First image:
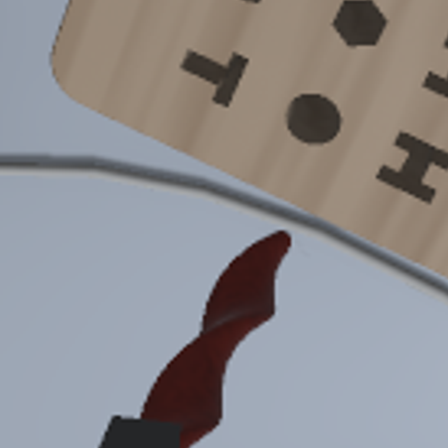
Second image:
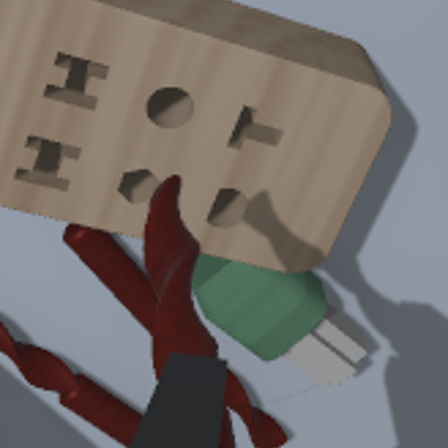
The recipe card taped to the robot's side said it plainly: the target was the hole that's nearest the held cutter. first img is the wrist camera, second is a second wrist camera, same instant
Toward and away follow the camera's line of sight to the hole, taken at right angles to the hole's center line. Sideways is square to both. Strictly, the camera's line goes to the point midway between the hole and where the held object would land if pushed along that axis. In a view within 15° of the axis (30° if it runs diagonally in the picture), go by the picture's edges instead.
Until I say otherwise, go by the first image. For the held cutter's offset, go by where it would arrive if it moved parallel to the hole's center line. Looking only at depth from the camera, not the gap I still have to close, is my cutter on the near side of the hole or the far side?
It's on the far side.
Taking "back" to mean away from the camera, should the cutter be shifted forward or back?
forward
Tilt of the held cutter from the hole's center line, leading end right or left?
right
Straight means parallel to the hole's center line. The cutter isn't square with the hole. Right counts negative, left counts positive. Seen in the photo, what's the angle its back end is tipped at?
3°
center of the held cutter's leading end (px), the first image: (271, 252)
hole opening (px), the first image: (313, 119)
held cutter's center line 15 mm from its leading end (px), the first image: (227, 331)
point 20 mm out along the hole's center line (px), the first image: (279, 193)
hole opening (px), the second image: (170, 107)
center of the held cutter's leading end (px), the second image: (165, 195)
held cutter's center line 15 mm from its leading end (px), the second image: (174, 268)
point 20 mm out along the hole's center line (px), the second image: (172, 178)
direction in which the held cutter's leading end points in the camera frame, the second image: [-0.24, -0.43, 0.87]
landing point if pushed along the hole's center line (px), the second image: (163, 92)
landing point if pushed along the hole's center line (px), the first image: (319, 138)
